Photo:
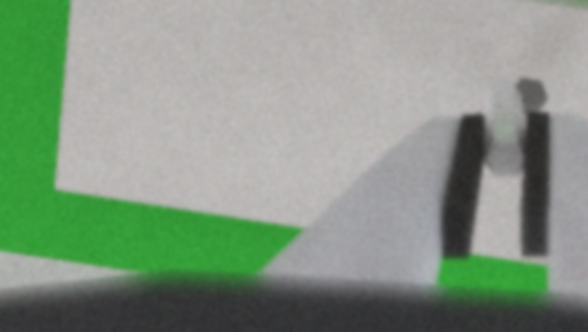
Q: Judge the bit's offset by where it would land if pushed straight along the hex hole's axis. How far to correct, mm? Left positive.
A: -3.1 mm
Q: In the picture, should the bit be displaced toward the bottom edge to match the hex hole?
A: Yes
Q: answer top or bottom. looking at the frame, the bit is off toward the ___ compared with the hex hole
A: top
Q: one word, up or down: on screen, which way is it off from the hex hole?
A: up
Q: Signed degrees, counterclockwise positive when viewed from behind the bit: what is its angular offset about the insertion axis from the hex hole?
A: +11
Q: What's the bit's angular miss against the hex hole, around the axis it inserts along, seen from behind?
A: 11 degrees counterclockwise
